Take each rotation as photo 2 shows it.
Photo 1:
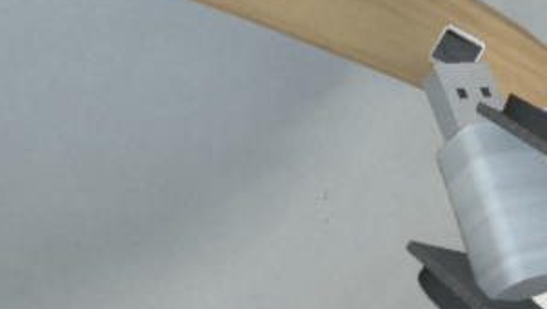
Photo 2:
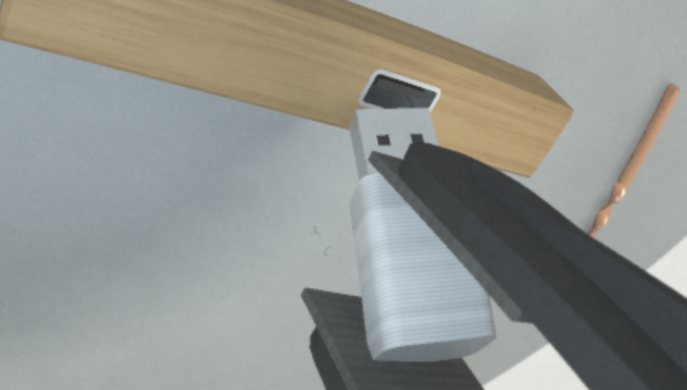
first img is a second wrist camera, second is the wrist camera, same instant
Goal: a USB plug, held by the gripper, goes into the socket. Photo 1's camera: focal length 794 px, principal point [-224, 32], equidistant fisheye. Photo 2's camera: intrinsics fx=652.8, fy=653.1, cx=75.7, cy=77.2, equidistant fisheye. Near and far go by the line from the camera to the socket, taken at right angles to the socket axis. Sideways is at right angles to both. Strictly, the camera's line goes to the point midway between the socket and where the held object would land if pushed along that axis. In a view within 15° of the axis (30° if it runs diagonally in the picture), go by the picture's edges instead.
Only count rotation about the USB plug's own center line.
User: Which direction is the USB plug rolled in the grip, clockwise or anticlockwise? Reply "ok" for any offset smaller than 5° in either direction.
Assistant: anticlockwise
